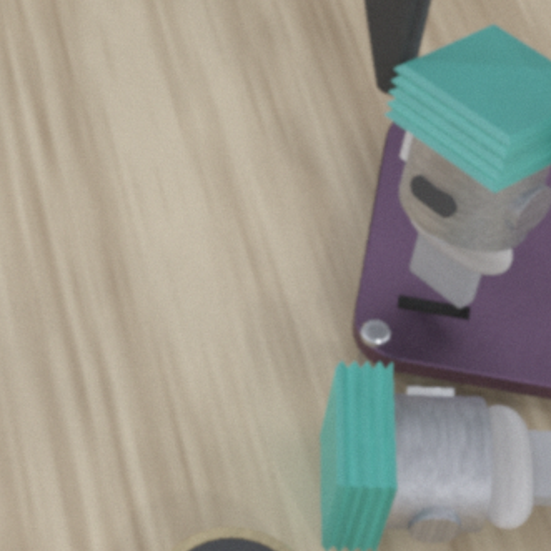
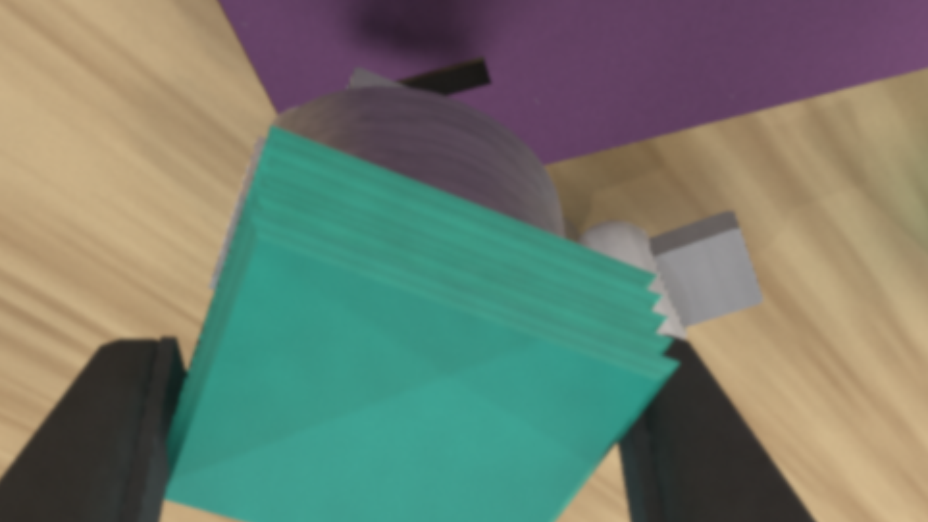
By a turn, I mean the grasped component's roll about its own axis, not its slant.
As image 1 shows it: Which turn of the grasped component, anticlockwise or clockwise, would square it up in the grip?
Anticlockwise
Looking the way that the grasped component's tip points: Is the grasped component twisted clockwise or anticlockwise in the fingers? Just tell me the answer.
Clockwise
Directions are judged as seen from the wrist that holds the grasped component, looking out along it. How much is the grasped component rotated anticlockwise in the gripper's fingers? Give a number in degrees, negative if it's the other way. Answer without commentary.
-23
